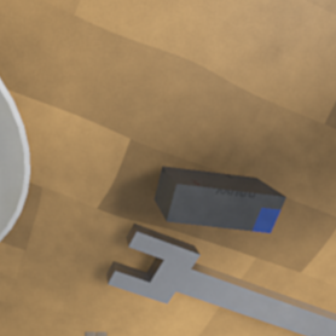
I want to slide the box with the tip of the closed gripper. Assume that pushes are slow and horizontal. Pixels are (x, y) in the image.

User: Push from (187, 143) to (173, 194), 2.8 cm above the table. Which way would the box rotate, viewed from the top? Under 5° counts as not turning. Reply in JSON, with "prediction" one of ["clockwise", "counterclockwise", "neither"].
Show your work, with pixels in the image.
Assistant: In the image, it goes mostly down.
The center of mass is at (214, 198). Projected to the push's height, it's at (221, 205).
The push's line passes left of the center of mass.
Pushing down, left of the center of mass, turns it counterclockwise.
Answer: {"prediction": "counterclockwise"}
